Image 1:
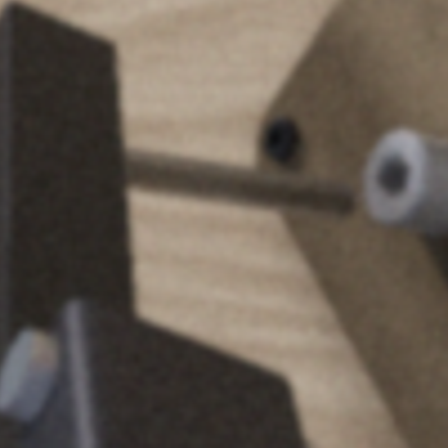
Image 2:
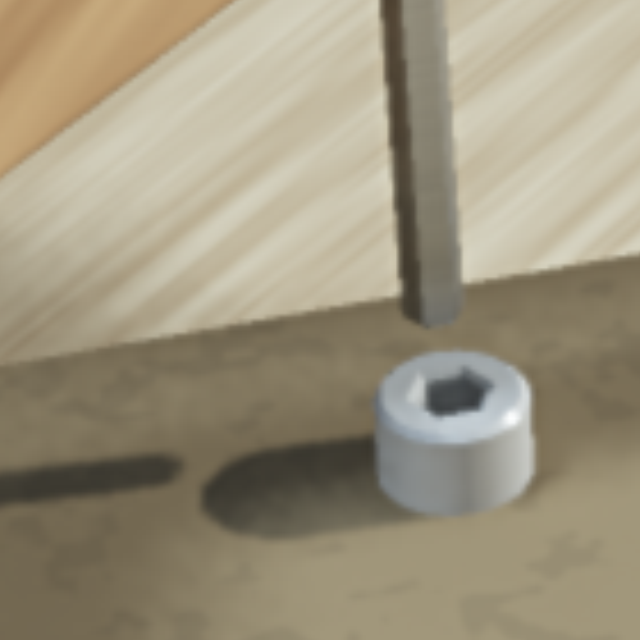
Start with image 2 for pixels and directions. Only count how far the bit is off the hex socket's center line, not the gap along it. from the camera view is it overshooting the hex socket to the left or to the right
to the left

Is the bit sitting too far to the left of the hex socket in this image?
Yes

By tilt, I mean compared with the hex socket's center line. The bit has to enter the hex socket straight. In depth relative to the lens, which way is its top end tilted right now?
Away from the lens

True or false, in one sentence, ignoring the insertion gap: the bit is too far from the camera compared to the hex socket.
True, it is too far from the camera.
